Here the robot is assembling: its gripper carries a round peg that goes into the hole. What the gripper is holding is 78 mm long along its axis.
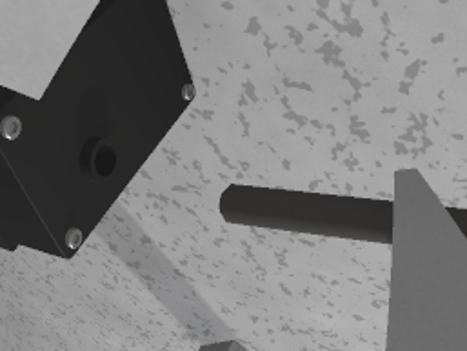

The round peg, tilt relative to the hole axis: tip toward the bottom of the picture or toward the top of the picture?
down
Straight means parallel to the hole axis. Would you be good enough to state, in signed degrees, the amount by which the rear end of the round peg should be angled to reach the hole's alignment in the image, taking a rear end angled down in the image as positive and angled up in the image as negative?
+3°
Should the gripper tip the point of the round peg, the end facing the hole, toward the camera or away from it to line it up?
Away from it
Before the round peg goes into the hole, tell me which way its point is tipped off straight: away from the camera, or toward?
Toward
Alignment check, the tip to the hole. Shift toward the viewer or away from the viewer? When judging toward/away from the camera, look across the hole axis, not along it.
away
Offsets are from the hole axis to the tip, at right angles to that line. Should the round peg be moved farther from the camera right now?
Yes
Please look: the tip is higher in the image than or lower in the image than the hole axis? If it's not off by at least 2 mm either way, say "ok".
lower
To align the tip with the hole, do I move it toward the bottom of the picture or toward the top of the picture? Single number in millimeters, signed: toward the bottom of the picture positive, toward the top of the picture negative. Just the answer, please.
-5.7
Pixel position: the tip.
[225, 202]
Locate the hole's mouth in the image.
[105, 160]
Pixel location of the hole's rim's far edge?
[115, 162]
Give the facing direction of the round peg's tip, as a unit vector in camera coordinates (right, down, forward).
[-0.88, -0.09, 0.48]
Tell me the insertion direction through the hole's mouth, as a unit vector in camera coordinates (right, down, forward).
[-0.85, -0.13, 0.51]
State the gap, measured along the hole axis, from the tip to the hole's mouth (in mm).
44.7
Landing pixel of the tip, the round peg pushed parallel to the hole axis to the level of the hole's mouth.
[83, 176]
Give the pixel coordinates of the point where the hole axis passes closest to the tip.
[244, 182]
